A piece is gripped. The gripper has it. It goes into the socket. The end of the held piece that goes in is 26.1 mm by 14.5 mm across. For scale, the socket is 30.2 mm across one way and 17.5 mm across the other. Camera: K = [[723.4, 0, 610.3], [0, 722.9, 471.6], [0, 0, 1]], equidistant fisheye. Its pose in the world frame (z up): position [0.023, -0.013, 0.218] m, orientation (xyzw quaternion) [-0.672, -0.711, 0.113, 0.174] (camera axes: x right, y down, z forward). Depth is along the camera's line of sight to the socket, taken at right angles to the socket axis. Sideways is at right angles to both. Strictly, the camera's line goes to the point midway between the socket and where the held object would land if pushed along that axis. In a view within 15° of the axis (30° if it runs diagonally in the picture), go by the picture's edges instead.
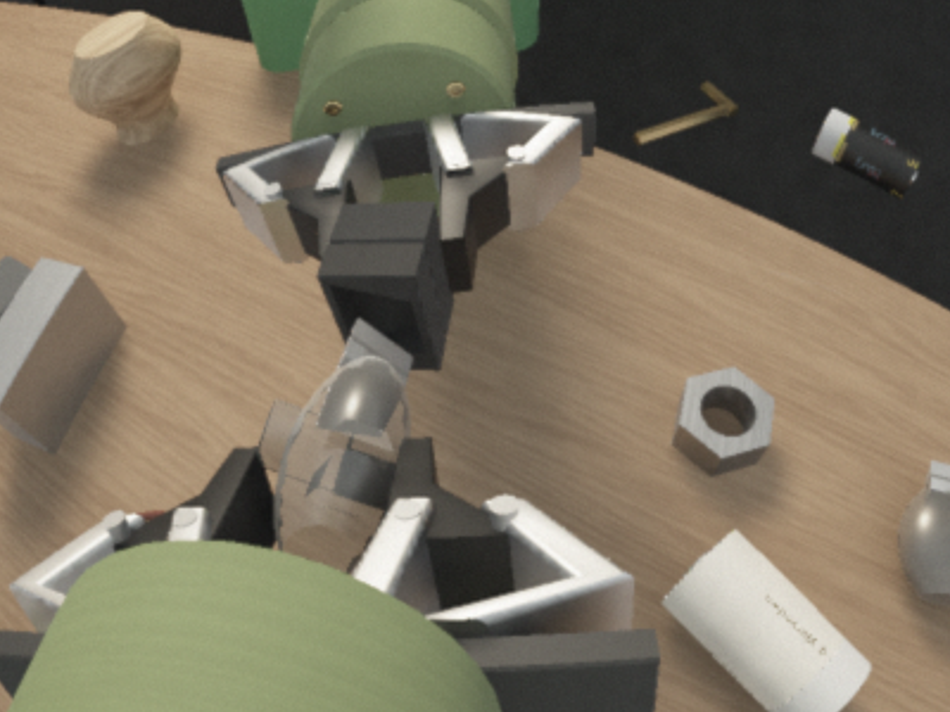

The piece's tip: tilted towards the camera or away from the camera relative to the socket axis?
away
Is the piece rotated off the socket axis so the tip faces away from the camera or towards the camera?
away
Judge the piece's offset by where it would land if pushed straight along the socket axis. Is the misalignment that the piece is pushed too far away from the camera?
Yes
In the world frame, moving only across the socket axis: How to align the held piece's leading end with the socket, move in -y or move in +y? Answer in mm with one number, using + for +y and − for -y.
0.8
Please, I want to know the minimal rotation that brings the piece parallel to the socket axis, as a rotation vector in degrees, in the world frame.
[0, 11, 0]
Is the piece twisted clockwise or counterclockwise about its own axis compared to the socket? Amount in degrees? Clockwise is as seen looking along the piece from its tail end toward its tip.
clockwise, 29°
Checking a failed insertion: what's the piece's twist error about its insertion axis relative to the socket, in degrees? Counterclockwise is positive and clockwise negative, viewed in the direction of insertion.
-29°
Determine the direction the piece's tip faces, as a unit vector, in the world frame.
[-0.97, -0.01, -0.24]
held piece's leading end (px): [372, 366]
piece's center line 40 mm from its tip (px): [328, 516]
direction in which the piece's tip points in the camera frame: [0.01, -0.80, 0.60]
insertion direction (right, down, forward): [0.03, -0.89, 0.45]
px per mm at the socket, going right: 4.3
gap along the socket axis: 9.0 mm
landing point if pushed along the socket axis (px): [380, 334]
